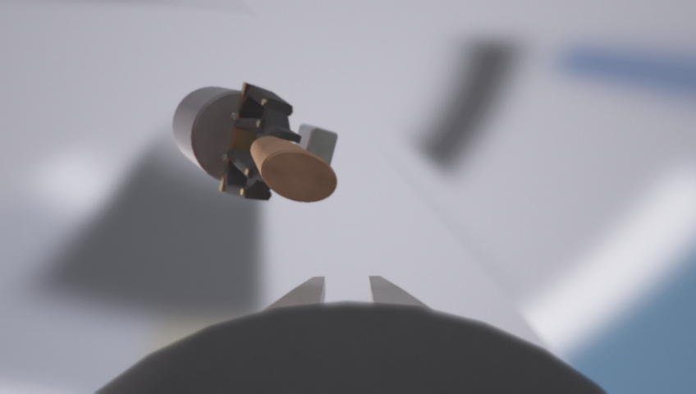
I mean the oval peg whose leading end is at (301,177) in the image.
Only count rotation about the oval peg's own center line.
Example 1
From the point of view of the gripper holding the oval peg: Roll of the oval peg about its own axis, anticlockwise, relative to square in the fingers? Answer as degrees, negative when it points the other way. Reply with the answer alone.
3

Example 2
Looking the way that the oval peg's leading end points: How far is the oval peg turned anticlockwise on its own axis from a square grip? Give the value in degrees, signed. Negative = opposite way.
3

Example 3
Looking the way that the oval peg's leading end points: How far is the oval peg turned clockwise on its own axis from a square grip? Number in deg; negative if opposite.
-3

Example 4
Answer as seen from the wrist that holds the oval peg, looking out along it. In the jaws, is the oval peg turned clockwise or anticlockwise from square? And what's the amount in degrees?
anticlockwise, 3 degrees
